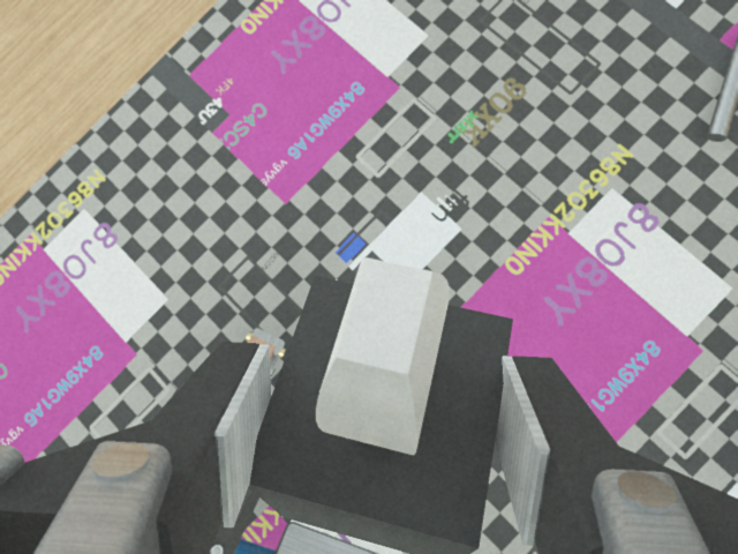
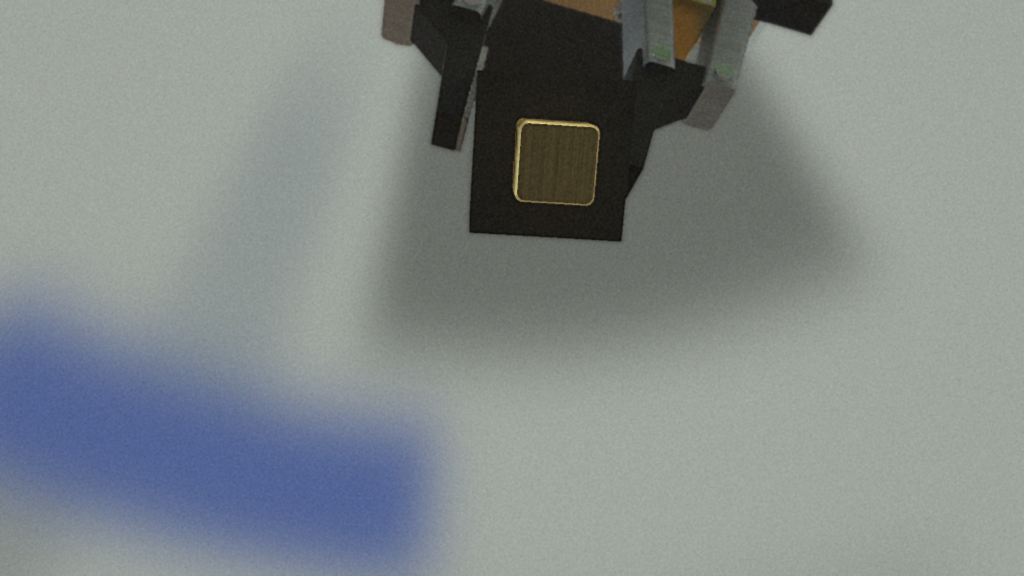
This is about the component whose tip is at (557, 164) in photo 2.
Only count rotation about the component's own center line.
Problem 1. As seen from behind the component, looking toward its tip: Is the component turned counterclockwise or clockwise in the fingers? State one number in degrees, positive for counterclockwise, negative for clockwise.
-12
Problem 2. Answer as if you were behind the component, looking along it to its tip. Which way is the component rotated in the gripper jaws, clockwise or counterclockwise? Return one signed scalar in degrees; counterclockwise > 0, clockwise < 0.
-12
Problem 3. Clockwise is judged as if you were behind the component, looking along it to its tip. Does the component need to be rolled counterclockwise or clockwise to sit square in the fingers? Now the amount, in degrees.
counterclockwise, 12°
